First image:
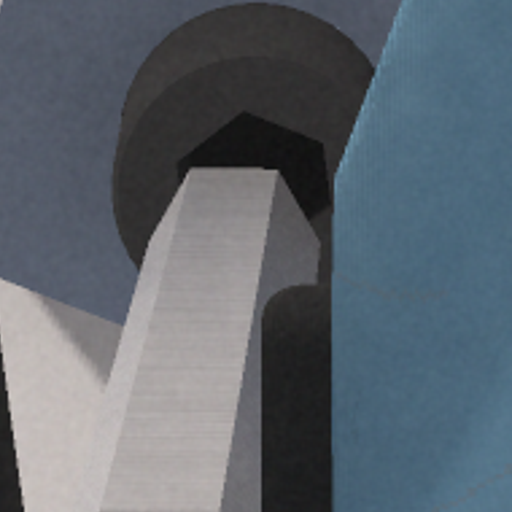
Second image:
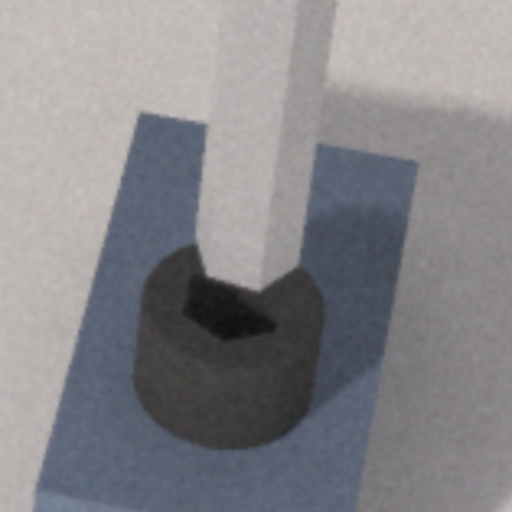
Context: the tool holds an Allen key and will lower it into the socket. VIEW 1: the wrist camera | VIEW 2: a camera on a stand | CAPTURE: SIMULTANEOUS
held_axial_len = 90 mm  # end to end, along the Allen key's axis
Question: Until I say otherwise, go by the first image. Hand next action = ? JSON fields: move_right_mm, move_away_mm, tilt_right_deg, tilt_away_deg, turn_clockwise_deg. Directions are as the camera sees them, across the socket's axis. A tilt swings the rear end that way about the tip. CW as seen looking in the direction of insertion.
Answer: {"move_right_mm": 1.1, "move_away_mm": -0.3, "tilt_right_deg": 3, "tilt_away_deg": 1, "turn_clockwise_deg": 22}
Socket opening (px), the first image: (255, 194)
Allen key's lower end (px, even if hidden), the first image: (235, 239)
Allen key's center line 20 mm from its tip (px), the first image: (212, 354)
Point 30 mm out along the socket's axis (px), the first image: (250, 372)
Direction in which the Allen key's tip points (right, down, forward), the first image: [0.04, -0.47, 0.88]
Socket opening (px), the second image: (233, 303)
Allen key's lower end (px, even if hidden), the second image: (246, 254)
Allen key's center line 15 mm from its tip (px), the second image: (260, 143)
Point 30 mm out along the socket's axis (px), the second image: (264, 70)
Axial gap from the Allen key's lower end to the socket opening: 8 mm
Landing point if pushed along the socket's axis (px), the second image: (238, 311)
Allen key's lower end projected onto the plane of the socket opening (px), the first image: (237, 198)
